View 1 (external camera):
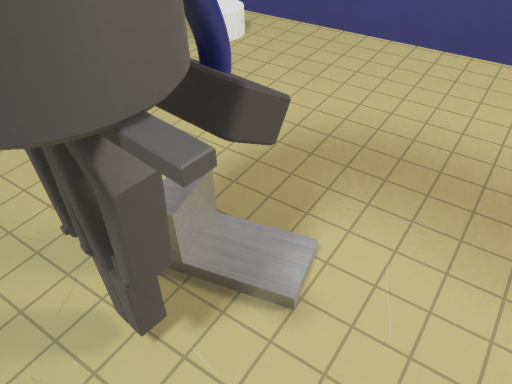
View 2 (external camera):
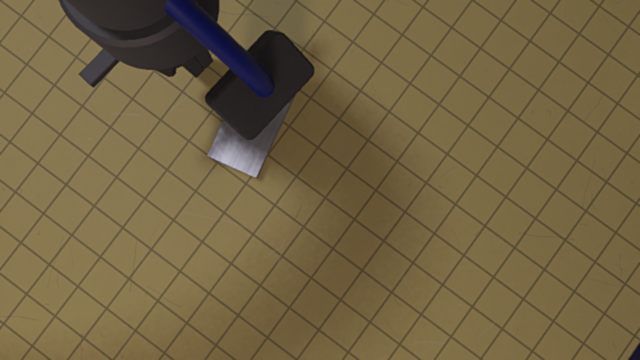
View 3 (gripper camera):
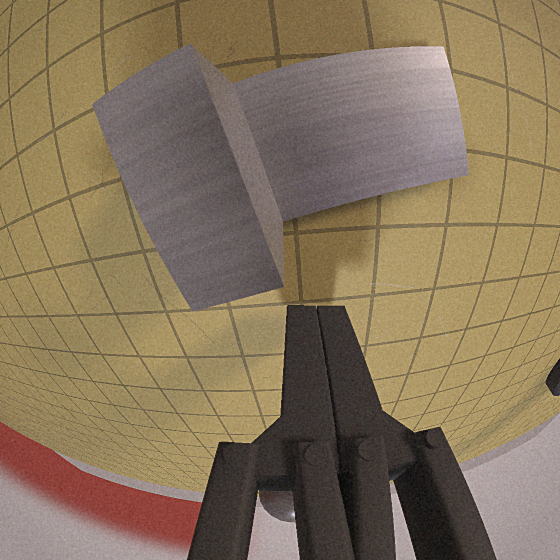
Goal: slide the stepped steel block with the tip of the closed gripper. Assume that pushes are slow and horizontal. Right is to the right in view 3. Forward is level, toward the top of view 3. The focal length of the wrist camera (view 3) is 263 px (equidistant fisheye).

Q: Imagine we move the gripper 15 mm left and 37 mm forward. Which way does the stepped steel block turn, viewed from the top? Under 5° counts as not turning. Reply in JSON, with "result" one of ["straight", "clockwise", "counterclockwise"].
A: {"result": "clockwise"}

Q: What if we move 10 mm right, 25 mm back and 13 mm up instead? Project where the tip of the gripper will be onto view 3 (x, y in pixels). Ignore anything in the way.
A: (336, 392)
